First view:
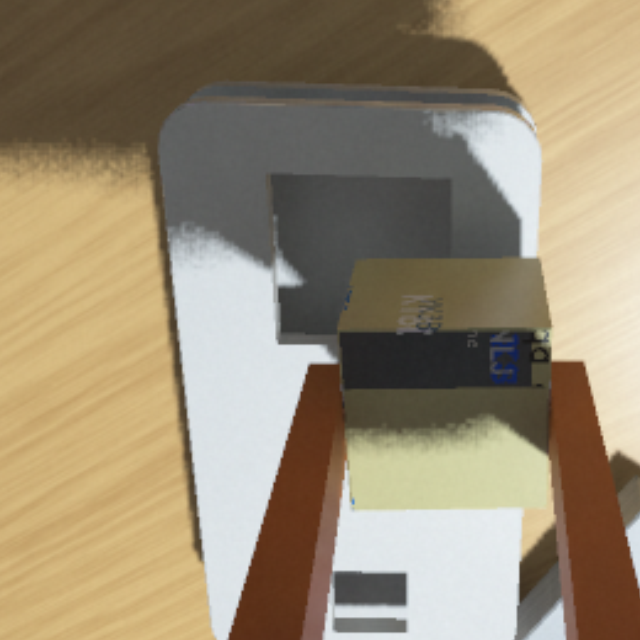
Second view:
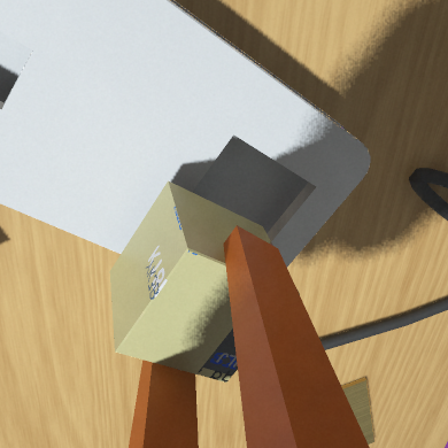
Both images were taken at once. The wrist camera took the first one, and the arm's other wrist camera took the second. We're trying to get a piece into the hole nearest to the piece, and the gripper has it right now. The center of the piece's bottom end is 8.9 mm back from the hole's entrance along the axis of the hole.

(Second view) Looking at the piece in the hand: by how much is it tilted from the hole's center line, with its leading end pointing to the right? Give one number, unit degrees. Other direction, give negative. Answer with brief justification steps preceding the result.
Leading end at [187, 247]
30 mm back along its center line: [207, 315]
If it were straight, that would be at [207, 315]
The difference has a component of 0.0 px to the right
At about 4.0 px/mm, that's 0.0 / 4.0 = 0.0 mm
Its back end leans asin(0.0 / 30) = 0° that way
So: 0
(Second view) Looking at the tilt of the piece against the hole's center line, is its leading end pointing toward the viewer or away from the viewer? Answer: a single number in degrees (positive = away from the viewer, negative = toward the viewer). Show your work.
If it were straight, the piece would be seen about 36° from end-on
It's seen about 36° from end-on
Its back end leans 36 - 36 = 0°
So: 0
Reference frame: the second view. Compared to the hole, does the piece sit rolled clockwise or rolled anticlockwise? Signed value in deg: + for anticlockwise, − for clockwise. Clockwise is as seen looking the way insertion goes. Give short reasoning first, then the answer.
Across its leading end, its midline runs from [159, 288] to [217, 204]
Matched to the hole, that would run from [157, 287] to [219, 205]
So it's rolled about 2° anticlockwise
So: 2
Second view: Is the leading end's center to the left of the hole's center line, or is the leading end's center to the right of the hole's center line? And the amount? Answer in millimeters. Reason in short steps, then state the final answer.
Leading end at [187, 247], hole at [244, 205]
Gap along the axis ≈ 8.9 mm
Pushed straight in, it lands at [182, 231]
Its miss has a component of 66.9 px to the left
Scale that way ≈ 3.17 px/mm
Offset = 66.9 / 3.17 = 21.1 mm
So: 21.1 mm left
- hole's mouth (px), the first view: [361, 264]
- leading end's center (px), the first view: [450, 341]
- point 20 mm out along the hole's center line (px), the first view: [350, 303]
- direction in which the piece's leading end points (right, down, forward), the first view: [-0.02, -0.46, 0.89]
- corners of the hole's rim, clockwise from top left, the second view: [233, 134], [316, 186], [252, 264], [168, 224]
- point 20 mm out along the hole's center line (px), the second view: [262, 240]
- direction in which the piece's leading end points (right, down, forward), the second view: [-0.24, -0.52, 0.82]
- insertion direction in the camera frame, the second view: [-0.24, -0.52, 0.82]
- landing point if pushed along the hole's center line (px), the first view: [451, 323]
